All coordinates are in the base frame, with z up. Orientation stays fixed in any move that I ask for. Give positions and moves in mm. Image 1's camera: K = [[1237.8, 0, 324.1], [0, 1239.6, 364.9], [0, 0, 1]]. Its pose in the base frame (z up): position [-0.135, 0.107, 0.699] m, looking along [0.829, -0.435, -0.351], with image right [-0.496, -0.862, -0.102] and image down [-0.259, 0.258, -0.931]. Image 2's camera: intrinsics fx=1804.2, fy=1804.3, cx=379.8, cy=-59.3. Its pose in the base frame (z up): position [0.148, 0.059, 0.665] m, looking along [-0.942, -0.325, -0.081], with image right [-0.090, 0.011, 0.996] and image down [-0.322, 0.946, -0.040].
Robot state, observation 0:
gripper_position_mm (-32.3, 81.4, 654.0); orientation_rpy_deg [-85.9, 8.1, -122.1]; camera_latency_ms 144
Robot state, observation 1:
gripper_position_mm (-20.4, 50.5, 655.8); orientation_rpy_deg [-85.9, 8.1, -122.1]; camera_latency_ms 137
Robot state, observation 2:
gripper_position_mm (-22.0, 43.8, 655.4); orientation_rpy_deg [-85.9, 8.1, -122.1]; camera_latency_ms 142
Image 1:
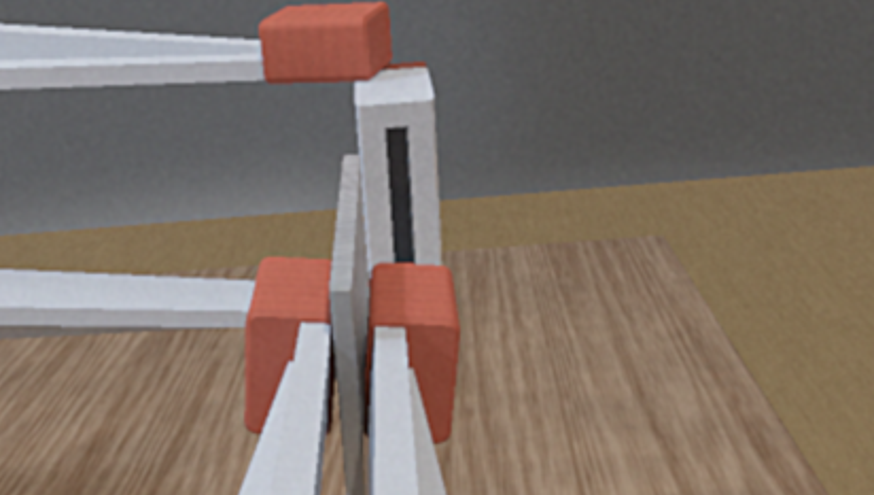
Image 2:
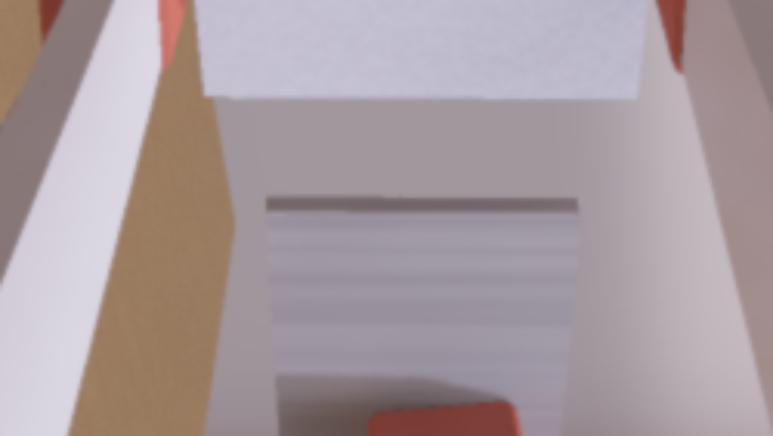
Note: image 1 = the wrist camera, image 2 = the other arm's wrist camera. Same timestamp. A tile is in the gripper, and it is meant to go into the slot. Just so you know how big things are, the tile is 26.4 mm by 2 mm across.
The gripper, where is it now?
(-22.0, 43.8, 655.4)
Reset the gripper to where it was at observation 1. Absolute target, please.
(-20.4, 50.5, 655.8)
